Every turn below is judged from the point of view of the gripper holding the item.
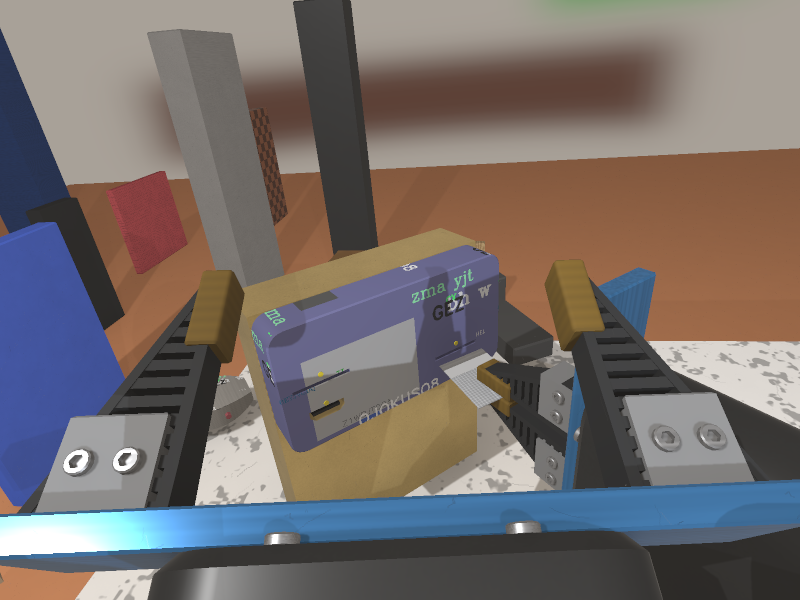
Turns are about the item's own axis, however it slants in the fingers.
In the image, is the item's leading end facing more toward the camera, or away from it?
away

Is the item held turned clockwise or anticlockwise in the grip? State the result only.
anticlockwise
